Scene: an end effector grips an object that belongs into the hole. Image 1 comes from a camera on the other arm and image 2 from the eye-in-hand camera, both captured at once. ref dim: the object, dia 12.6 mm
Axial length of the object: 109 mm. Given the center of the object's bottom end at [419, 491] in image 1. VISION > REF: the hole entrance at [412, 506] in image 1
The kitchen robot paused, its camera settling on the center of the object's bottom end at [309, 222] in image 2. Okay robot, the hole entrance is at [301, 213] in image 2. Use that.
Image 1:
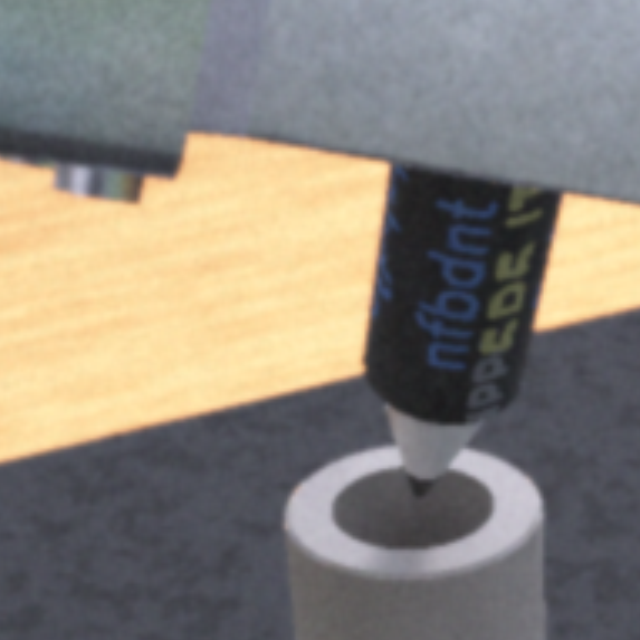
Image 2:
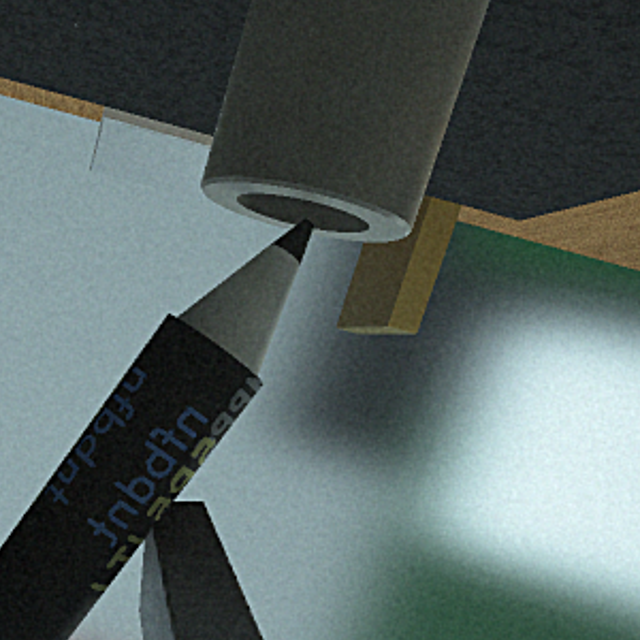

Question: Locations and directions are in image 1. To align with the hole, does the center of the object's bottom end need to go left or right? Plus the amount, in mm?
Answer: left, 1 mm
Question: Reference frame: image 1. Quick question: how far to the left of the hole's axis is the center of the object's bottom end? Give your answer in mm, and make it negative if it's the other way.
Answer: -1
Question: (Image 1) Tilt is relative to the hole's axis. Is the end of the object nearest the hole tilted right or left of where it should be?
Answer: left
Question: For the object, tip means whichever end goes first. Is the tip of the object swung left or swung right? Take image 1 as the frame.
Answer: It's swung left.
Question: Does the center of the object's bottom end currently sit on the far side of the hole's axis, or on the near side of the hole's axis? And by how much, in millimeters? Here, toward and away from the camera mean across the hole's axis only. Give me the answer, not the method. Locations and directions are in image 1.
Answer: far side, 2 mm
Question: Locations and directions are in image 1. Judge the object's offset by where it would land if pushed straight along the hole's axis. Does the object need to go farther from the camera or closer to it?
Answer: Closer to the camera, by 2 mm.
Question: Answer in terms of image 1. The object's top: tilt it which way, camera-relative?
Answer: Away from the camera.
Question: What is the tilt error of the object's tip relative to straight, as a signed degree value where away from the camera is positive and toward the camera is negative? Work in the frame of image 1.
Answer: +19.5°
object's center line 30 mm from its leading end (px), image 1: [468, 226]
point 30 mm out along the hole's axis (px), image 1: [394, 165]
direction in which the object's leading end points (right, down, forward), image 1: [-0.10, 0.61, 0.79]
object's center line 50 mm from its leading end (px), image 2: [28, 601]
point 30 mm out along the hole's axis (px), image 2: [214, 499]
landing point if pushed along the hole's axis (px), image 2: [310, 218]
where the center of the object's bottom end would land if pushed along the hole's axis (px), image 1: [419, 495]
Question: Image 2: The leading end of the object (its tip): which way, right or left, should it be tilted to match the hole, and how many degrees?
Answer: Left, 20.8°
